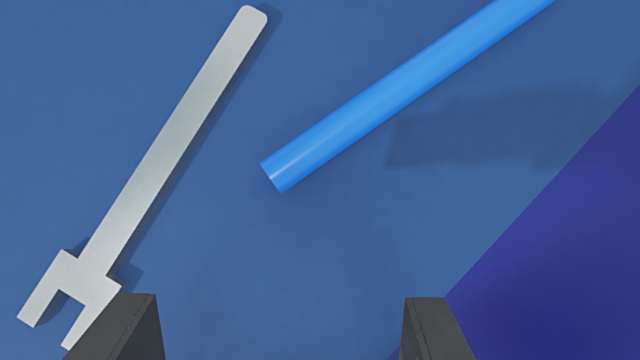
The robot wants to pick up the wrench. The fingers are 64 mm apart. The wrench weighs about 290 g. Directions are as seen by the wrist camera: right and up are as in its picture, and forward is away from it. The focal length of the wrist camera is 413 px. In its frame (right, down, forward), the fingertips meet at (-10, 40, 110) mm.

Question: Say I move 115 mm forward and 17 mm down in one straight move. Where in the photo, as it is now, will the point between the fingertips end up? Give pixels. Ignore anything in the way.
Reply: (301, 284)

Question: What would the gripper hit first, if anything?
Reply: The table
